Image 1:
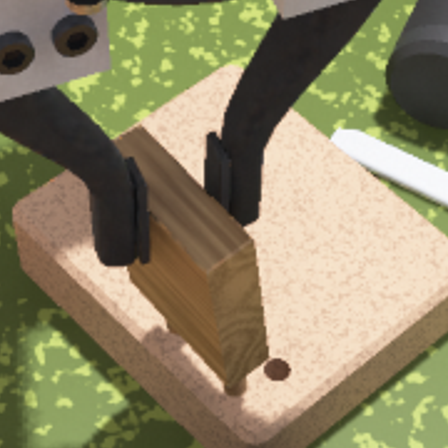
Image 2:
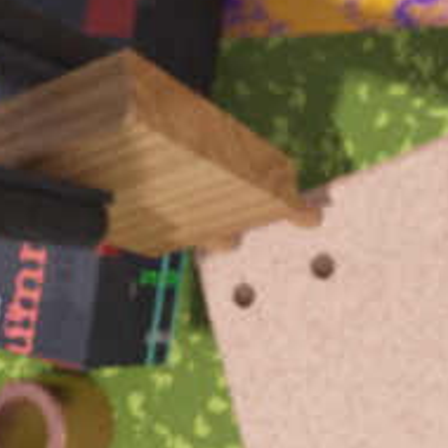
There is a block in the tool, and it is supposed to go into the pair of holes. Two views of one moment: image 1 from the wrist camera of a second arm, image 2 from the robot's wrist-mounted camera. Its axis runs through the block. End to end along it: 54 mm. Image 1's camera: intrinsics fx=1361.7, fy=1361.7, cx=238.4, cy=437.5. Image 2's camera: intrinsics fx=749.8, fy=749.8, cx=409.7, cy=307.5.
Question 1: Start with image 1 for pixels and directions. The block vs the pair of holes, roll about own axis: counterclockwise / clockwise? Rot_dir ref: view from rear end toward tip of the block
Clockwise
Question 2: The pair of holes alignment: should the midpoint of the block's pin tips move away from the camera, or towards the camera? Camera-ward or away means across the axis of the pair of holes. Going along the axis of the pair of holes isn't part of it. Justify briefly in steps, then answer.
Image 1: tip at (206, 356), pair of holes at (246, 340)
Image 2: tip at (266, 231), pair of holes at (282, 281)
Let g be the gap along the axis, d the offset away from image 1's camera, and s the offset to the right in image 1
s ≈ -7.4 mm
In image 1 it looks -3.5 mm out along the axis: 0.54 g + 0.84 d + 0.02 s = -3.5
In image 2 it looks 3.9 mm out along the axis: 0.49 g - 0.81 d + 0.31 s = 3.9
Solving: g = 2.9 mm, d = -5.9 mm
Final answer: Away
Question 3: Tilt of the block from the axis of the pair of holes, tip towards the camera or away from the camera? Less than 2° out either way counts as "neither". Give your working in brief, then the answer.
If it were straight, the block would be seen about 32° from end-on
It's seen about 28° from end-on
Its rear end leans 32 - 28 = 4° towards the camera, so its tip points away from the camera
Final answer: Away
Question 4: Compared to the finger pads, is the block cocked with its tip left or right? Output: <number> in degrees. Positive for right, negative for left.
8
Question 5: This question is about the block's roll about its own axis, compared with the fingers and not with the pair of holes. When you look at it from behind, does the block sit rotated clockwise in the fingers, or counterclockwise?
counterclockwise
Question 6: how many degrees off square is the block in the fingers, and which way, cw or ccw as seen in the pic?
15° ccw
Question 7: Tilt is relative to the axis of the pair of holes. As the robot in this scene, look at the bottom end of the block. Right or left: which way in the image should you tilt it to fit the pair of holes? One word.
left
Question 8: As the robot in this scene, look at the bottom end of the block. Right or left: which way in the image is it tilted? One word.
right
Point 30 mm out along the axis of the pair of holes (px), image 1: (252, 248)
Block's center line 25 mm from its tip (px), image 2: (182, 191)
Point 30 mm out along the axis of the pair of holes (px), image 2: (184, 270)
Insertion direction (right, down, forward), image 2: [0.34, 0.02, 0.94]
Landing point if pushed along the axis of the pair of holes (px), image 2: (274, 233)
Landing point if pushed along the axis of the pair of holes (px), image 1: (206, 364)
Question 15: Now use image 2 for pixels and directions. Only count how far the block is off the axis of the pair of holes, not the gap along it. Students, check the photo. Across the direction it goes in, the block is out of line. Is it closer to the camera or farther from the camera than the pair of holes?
Farther
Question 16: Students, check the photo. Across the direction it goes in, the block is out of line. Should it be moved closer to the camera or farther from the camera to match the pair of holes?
Closer
